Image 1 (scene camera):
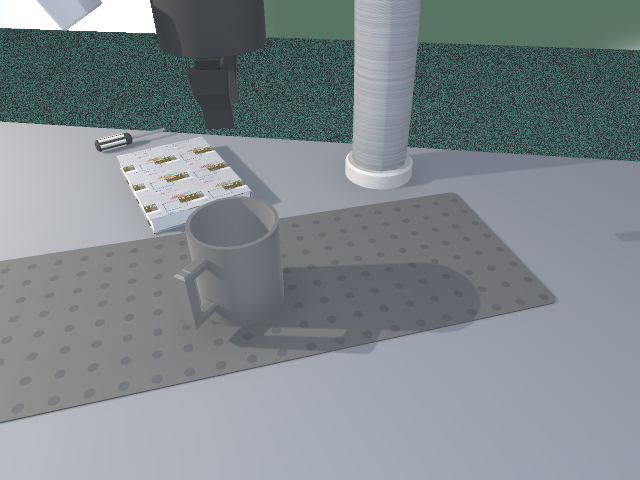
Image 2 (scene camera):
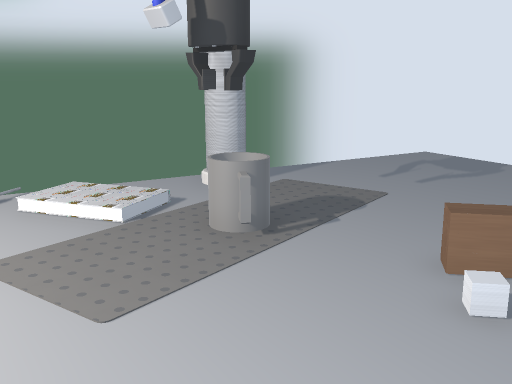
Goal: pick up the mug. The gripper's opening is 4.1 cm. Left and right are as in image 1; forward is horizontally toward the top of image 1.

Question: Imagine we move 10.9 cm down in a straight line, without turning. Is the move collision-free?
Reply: Yes
